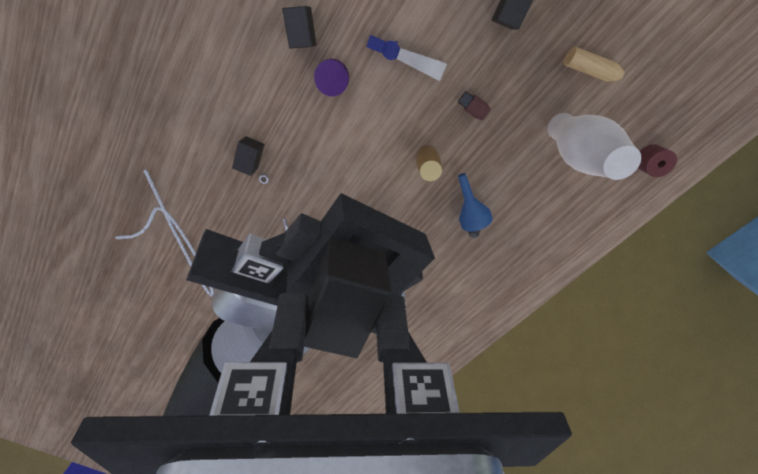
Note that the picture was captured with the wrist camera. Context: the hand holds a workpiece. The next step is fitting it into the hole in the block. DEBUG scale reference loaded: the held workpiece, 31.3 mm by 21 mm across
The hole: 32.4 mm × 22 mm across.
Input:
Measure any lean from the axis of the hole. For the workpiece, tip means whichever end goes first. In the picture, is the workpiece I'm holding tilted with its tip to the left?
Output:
No
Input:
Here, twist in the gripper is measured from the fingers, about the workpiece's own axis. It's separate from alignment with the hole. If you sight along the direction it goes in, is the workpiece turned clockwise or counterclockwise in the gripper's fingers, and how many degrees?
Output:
Clockwise, 17.2 degrees
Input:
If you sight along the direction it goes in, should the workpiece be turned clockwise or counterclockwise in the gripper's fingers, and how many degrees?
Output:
Counterclockwise, 17.2 degrees
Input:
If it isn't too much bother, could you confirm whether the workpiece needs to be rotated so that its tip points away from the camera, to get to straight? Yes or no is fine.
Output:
No
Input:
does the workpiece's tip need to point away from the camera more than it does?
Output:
no
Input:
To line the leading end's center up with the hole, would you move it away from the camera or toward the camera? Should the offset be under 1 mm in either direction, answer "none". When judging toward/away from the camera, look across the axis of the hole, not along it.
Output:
Away
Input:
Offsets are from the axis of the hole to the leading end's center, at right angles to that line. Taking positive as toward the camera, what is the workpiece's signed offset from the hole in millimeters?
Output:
+3 mm
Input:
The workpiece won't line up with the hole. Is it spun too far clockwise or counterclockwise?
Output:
It's spun 12.5° too far counterclockwise.
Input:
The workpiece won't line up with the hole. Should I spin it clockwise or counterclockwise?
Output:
Spin it 12.5° clockwise.
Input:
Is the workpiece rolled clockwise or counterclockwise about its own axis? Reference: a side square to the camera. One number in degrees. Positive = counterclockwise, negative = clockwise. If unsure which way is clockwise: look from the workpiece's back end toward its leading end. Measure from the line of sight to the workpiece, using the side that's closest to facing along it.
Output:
-17.6
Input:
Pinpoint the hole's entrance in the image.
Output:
x=355, y=271
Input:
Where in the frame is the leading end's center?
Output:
x=344, y=276
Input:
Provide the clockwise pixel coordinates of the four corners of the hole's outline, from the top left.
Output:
x=353, y=233, x=400, y=253, x=356, y=302, x=311, y=287
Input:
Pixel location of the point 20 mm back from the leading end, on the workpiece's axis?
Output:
x=343, y=311
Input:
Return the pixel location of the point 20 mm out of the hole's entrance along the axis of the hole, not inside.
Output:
x=360, y=310
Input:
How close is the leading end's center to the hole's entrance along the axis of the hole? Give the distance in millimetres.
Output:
6 mm
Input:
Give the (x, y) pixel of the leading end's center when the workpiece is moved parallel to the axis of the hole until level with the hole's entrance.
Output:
x=343, y=266
